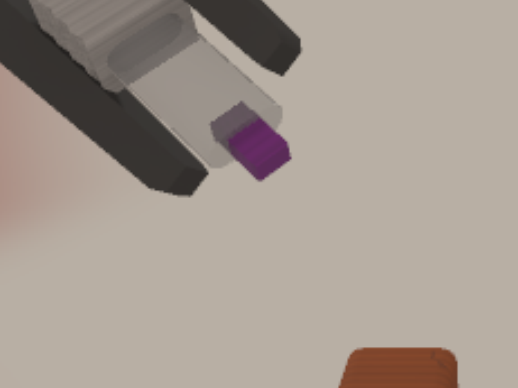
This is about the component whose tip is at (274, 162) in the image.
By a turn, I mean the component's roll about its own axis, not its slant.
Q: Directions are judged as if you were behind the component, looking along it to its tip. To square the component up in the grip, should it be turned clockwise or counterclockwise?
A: Clockwise

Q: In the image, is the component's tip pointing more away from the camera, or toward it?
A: Toward

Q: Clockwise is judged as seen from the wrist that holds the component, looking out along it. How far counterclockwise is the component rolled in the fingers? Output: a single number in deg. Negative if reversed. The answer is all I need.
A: 32

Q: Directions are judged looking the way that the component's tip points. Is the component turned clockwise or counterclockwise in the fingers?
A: Counterclockwise

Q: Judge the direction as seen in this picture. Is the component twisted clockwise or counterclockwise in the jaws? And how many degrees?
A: Clockwise, 32°
